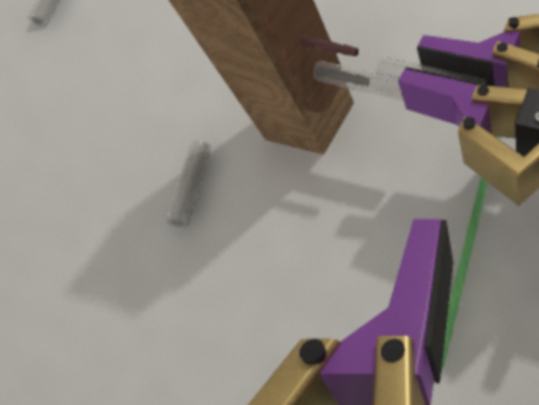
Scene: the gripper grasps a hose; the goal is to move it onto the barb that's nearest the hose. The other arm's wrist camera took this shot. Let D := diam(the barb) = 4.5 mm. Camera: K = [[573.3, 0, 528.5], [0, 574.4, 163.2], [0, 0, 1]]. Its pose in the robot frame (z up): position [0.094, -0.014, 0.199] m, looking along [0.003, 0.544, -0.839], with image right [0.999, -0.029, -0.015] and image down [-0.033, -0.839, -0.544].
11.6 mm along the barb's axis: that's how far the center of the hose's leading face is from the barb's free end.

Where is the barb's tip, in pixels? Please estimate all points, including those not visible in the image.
(356, 52)
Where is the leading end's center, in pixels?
(380, 67)
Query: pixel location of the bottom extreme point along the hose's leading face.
(378, 78)
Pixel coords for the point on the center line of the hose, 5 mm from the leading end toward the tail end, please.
(392, 70)
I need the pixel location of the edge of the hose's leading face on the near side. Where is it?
(377, 66)
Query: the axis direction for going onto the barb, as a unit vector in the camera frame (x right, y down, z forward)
[-0.96, -0.23, 0.16]
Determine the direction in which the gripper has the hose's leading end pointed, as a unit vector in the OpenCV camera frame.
[-0.97, -0.22, 0.03]
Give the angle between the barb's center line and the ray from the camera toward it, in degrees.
62.1
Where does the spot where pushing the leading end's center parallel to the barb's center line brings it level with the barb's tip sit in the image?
(354, 61)
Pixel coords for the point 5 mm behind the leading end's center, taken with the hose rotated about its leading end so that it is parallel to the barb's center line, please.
(392, 69)
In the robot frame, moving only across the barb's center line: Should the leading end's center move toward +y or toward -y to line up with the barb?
+y
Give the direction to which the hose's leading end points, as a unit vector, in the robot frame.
[-0.97, 0.23, 0.12]
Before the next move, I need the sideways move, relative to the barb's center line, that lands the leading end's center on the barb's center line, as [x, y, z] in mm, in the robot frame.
[1.1, 3.3, 1.7]
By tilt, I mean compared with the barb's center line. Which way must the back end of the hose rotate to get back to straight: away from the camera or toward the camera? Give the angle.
Toward the camera, 8.0°
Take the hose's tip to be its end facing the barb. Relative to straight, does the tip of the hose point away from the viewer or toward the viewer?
toward
